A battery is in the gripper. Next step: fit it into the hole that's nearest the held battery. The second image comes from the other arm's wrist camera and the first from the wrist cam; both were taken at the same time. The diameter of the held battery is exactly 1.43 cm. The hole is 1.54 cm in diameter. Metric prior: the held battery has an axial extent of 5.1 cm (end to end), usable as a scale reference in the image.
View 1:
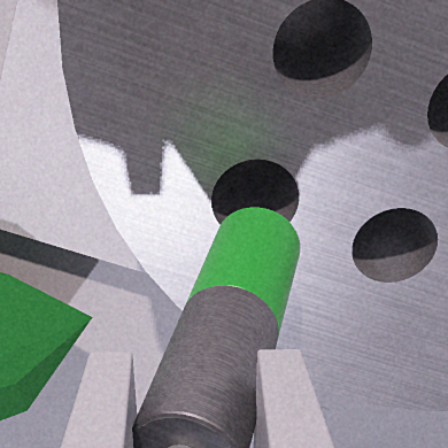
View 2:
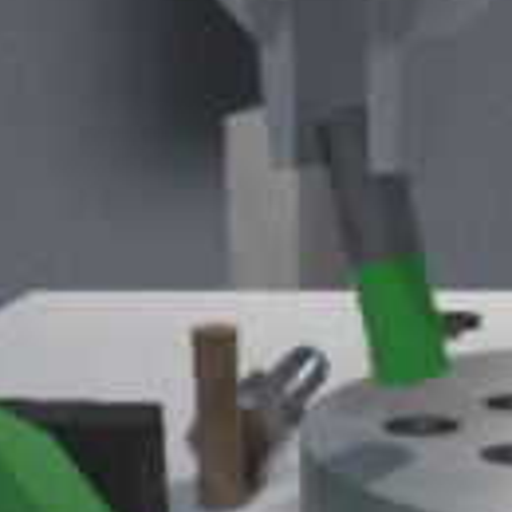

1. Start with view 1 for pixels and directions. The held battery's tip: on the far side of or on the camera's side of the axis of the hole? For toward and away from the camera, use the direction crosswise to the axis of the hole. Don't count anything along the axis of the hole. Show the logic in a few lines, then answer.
View 1: tip at x=258, y=244, hole at x=255, y=200
View 2: tip at x=414, y=379, hole at x=421, y=426
Let g be the gap along the axis, d the offset away from view 1's camera, and s the offset to the right in view 1
s ≈ -0.7 mm
In view 1 it looks 7.2 mm out along the axis: 0.44 g + 0.9 d = 7.2
In view 2 it looks 8.9 mm out along the axis: 0.97 g - 0.25 d - 0.07 s = 8.9
Solving: g = 9.9 mm, d = 3.1 mm
=> far side
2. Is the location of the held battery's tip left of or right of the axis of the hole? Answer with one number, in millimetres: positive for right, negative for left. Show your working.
Tip at x=258, y=244, hole at x=255, y=200
Gap along the axis ≈ 9.9 mm
Pushed straight in, it lands at x=253, y=217
Its miss has a component of 3.9 px left
Scale that way ≈ 5.71 px/mm
Offset = 3.9 / 5.71 = 0.7 mm
=> -0.7
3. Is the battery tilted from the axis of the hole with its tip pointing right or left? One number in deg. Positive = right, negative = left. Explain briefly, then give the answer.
Tip at x=258, y=244
30 mm back along its center line: x=220, y=354
If it were straight, that would be at x=274, y=351
The difference has a component of 54.7 px left
At about 7.32 px/mm, that's 54.7 / 7.32 = 7.5 mm
Its tail end leans asin(7.5 / 30) = 14° that way, so its tip points right
=> 14
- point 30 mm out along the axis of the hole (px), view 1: x=270, y=292
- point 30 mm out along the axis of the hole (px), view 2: x=424, y=271
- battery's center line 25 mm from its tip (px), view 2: x=384, y=250
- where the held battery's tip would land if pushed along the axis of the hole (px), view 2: x=413, y=429
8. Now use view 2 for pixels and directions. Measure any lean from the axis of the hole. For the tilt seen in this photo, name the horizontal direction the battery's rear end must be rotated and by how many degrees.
Right, 14°
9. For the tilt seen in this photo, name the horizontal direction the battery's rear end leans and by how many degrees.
Left, 14°
